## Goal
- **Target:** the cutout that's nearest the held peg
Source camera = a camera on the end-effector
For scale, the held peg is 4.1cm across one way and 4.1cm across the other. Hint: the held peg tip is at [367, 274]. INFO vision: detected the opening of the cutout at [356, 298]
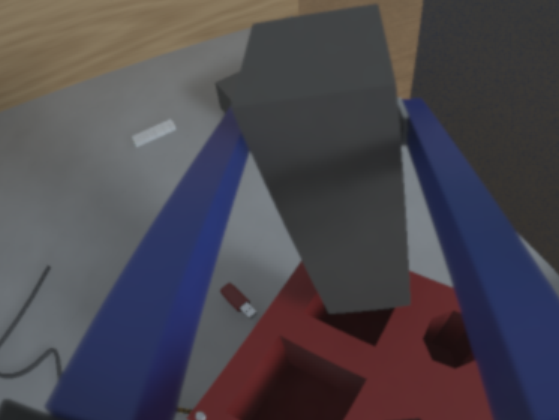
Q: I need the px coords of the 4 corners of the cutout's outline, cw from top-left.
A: [340, 254], [407, 283], [375, 347], [303, 312]
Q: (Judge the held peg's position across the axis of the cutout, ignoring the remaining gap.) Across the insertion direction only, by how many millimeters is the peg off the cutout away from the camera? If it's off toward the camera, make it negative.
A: +8.9 mm
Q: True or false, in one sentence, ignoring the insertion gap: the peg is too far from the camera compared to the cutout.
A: True, it is too far from the camera.
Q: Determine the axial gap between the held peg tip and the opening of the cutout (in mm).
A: 13.3 mm
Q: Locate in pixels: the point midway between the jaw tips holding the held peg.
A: [328, 112]
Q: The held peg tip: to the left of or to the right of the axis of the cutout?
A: Right
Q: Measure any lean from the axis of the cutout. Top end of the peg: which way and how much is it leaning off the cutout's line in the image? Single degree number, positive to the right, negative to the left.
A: -9°
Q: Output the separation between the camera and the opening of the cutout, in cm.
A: 23.6 cm
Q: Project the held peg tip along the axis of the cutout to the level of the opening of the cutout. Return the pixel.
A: [365, 285]
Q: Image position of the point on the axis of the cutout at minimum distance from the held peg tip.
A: [358, 288]
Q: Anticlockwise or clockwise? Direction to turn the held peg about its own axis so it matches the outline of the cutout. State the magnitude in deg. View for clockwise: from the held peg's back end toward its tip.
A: Clockwise, 29°
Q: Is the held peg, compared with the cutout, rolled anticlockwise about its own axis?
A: Yes
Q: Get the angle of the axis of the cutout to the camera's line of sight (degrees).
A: 23°
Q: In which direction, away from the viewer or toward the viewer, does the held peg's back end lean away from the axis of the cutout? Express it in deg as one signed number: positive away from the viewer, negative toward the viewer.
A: -2
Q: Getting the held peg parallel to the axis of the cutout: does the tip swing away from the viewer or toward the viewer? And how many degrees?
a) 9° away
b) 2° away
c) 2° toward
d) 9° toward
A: c
